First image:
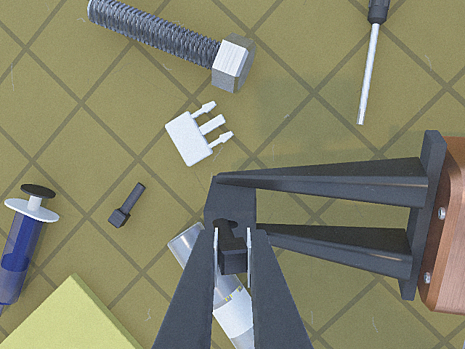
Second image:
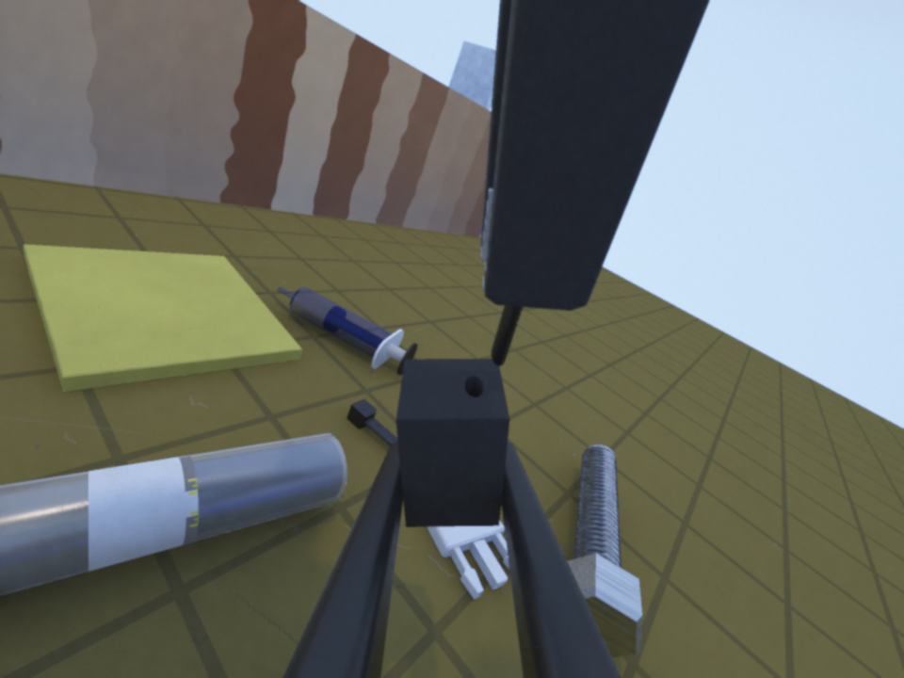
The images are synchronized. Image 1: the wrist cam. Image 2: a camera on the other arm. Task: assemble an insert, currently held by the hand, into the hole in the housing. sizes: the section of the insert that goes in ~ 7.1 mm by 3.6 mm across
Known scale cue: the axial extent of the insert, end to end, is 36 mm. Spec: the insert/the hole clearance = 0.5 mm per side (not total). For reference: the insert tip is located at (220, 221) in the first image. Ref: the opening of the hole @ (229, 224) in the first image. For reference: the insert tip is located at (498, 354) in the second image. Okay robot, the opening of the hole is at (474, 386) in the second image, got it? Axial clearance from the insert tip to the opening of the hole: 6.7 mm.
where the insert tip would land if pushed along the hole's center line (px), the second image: (496, 377)
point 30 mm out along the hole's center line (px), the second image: (478, 266)
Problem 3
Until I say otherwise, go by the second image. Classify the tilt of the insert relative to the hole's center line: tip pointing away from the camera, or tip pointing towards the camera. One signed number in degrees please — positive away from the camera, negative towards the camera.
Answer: 14.2
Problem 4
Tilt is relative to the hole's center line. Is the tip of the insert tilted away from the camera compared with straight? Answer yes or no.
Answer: yes
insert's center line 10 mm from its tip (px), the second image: (507, 324)
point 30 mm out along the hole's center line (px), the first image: (223, 266)
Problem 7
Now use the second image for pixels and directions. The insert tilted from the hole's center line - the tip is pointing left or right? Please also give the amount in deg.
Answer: 8.5 degrees left
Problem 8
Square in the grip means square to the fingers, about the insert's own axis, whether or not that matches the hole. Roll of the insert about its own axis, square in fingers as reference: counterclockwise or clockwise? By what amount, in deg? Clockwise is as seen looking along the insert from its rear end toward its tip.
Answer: 0.3 degrees counterclockwise
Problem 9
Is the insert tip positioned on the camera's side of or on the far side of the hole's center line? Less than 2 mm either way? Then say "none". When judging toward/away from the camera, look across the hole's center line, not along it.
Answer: far side
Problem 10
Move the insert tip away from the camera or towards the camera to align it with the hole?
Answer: towards
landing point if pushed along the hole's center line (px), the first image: (221, 213)
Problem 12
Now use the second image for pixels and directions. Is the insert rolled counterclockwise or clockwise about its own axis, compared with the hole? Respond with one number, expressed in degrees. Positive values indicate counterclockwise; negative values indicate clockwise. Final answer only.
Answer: -2.5
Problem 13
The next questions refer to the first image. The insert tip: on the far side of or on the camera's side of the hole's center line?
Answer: camera's side
